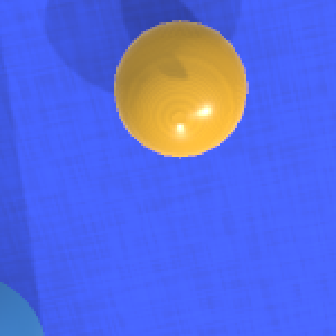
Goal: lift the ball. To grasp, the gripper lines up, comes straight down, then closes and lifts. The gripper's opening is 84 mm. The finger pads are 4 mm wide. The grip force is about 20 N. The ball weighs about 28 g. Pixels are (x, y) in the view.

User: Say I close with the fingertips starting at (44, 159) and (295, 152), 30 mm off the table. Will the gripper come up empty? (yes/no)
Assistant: yes
